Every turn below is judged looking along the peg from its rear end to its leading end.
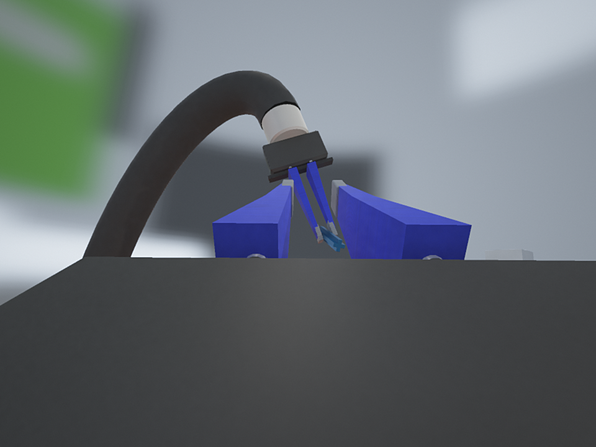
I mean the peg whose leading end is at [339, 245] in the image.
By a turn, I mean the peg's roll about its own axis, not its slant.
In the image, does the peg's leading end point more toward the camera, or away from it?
toward
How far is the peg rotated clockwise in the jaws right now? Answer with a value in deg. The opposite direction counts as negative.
-29
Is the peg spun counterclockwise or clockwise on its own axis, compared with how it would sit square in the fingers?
counterclockwise
